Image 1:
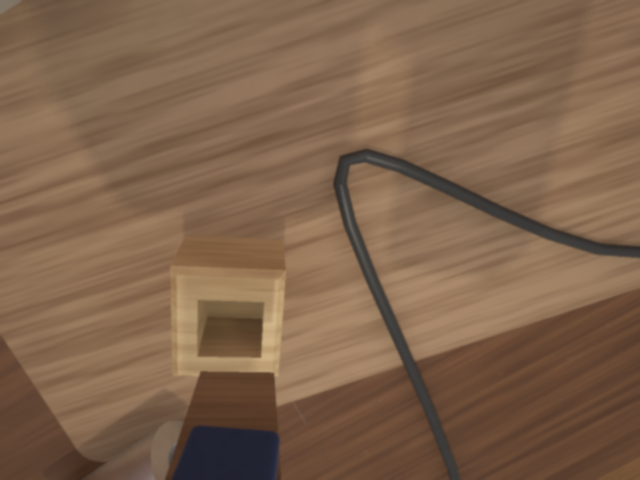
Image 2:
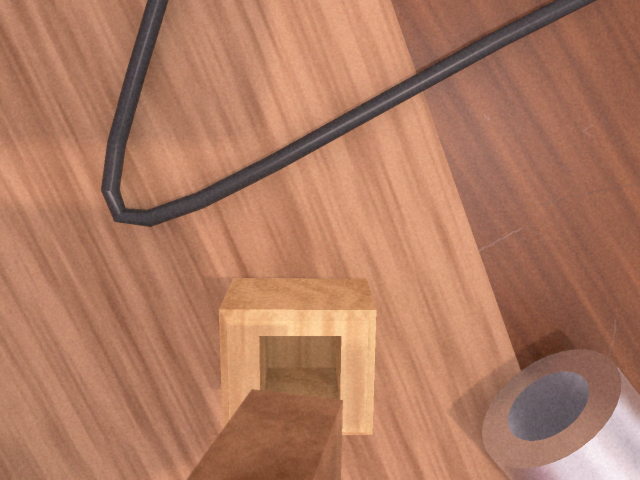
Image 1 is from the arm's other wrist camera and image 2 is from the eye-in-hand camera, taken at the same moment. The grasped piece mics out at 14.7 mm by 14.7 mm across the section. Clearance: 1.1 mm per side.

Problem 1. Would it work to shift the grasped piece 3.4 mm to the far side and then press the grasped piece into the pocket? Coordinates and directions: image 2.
No. Tilt the grasped piece's back end 13 degrees right, pivoting on its leading end. Then make that move, and guide it straight in.
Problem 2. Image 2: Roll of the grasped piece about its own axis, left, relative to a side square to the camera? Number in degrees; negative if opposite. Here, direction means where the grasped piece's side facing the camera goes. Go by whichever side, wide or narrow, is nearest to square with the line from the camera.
23
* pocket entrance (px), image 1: (230, 329)
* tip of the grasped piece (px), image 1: (236, 406)
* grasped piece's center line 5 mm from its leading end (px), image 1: (234, 418)
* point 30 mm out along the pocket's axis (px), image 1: (218, 407)
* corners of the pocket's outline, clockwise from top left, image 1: (197, 299), (264, 302), (261, 357), (197, 356)
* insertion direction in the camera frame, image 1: [-0.11, -0.34, 0.93]
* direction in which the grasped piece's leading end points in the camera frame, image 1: [-0.13, -0.11, 0.98]
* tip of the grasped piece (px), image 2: (296, 436)
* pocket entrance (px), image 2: (300, 373)
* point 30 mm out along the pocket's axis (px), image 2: (296, 457)
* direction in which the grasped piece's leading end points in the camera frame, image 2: [0.22, -0.21, 0.95]
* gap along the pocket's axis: 29.5 mm
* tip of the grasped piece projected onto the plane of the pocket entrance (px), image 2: (300, 358)
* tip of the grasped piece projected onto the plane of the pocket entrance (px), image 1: (243, 330)
